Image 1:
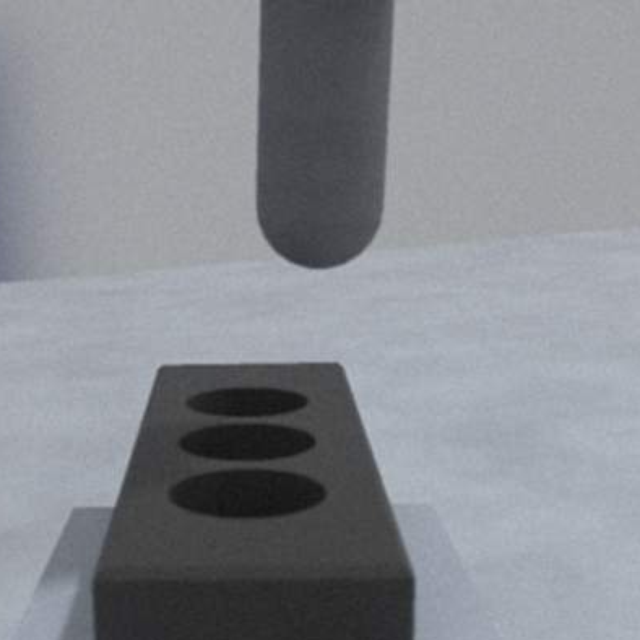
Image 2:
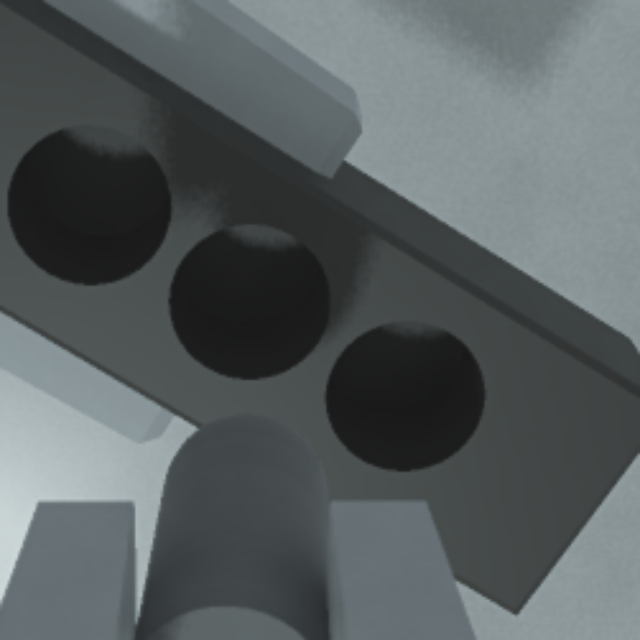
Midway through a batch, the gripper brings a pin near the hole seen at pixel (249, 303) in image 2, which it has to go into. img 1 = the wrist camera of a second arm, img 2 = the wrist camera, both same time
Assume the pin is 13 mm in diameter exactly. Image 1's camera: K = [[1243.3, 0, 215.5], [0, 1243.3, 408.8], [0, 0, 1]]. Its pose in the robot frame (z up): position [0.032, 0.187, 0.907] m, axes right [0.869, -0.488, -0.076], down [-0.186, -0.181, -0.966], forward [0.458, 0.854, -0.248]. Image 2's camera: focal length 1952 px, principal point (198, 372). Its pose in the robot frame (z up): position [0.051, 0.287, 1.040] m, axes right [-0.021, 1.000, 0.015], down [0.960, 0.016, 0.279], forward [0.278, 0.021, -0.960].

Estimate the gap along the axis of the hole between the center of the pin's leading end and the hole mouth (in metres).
0.017
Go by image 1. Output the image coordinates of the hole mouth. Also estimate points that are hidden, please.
(247, 441)
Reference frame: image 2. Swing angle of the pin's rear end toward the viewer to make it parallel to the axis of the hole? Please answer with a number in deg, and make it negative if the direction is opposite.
1
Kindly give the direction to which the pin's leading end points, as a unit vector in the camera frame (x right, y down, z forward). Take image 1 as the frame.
[-0.01, 0.96, 0.28]
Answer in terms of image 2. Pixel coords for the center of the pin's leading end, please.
(248, 465)
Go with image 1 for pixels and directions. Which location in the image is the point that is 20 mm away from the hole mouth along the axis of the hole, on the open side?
(244, 247)
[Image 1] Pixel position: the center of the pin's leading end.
(317, 267)
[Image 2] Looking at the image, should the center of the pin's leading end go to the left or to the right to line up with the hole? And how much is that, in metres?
0.000 m
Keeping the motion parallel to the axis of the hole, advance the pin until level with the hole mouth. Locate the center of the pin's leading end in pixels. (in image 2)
(247, 395)
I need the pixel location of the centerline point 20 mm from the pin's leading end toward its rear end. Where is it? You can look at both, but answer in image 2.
(238, 571)
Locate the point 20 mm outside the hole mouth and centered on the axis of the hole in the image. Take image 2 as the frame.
(251, 376)
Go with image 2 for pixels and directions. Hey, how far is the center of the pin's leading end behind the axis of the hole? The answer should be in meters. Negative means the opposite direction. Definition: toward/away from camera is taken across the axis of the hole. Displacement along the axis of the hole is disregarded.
0.009
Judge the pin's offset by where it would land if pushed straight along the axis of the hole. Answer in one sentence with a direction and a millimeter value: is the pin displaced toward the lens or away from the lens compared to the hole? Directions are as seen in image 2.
It is displaced 9 mm away from the lens.
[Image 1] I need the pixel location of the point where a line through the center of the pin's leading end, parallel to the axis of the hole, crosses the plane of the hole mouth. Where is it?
(317, 428)
